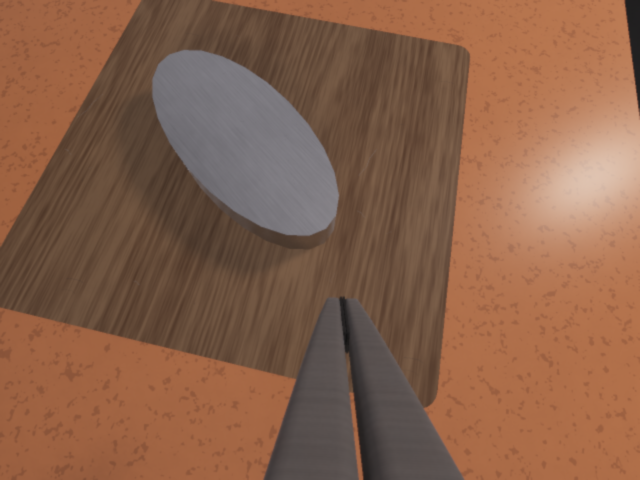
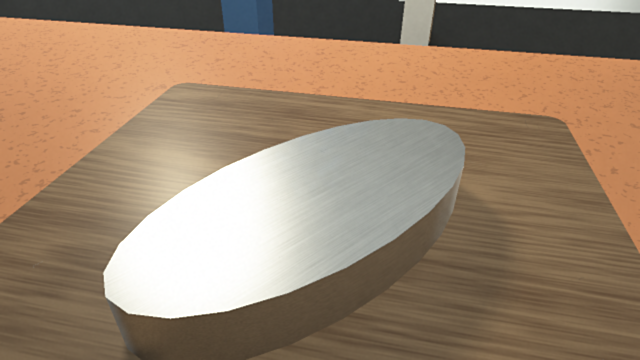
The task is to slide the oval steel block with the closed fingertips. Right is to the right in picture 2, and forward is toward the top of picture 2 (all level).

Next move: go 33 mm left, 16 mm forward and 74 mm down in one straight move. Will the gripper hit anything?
No.
